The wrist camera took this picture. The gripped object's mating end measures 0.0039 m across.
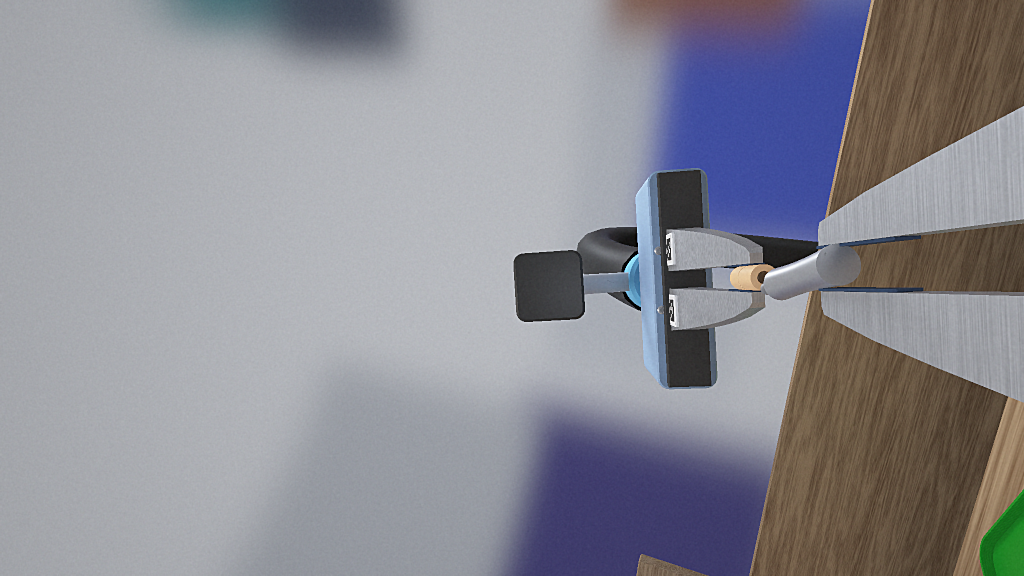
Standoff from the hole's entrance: 7.1 mm
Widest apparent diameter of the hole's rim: 14 px
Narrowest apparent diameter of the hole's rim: 13 px
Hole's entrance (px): (764, 277)
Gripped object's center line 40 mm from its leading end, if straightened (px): (826, 290)
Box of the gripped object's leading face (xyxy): [760, 282, 773, 294]
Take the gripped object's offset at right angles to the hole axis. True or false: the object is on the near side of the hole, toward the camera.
True
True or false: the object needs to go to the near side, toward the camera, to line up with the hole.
False
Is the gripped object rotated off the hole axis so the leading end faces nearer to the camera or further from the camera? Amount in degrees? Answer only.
Further, 1°
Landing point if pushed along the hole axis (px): (758, 288)
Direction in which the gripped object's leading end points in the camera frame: [0.13, 0.11, 0.99]
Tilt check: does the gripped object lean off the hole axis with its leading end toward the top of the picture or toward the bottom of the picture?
Down
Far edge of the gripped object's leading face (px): (773, 288)
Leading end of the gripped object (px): (766, 288)
